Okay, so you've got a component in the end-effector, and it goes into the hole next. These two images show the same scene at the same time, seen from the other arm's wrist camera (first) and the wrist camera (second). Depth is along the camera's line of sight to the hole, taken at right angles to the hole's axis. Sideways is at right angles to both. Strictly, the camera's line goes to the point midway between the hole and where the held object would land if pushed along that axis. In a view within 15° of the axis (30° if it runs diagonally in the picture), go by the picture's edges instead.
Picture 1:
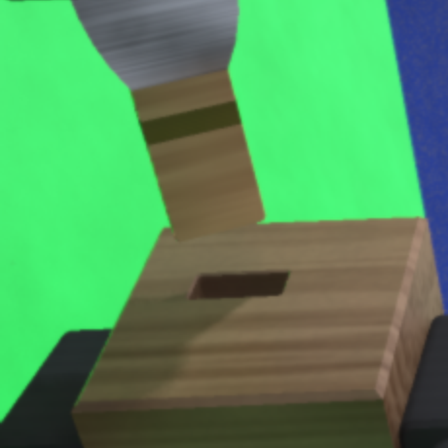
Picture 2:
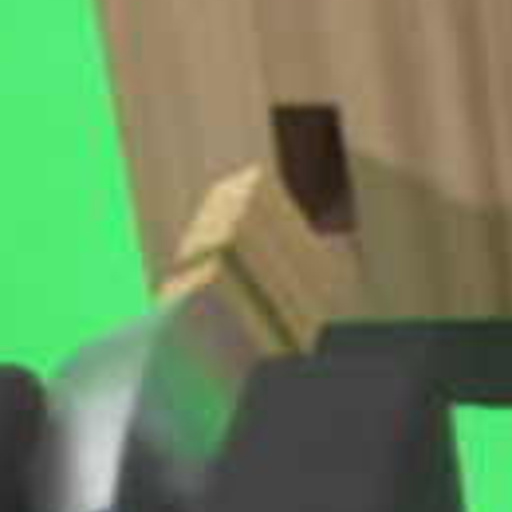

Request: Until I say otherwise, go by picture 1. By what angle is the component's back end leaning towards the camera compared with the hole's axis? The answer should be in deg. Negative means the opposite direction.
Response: -1.2

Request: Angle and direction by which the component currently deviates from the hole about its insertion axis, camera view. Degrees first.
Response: 24.2° counterclockwise

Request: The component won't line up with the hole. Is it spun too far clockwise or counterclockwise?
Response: It's spun 24.2° too far counterclockwise.

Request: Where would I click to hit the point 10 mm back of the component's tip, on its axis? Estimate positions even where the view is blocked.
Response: (188, 113)

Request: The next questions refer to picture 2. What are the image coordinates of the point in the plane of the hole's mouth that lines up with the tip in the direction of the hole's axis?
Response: (296, 184)

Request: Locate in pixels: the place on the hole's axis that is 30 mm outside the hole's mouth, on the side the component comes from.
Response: (198, 453)

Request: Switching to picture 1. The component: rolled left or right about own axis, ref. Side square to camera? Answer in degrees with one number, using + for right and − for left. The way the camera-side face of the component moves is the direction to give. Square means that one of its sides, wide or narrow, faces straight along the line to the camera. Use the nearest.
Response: 3.7

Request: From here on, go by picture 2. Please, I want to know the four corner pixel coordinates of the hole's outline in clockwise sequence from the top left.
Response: (269, 107), (338, 105), (357, 236), (290, 238)

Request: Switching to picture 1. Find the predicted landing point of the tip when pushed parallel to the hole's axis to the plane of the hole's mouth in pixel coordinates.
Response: (233, 277)

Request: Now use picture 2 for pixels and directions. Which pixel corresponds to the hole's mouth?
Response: (314, 172)

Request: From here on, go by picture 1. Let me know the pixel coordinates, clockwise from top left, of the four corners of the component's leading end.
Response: (169, 225), (259, 202), (267, 220), (176, 243)

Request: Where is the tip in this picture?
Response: (218, 222)

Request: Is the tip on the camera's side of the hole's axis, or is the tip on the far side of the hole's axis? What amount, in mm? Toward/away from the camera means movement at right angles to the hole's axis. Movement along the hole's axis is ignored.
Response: 1.2 mm to the far side

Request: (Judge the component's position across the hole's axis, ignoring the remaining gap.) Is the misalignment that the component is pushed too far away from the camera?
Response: Yes

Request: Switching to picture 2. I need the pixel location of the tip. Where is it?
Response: (277, 229)

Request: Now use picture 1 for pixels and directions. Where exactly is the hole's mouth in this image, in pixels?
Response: (238, 284)
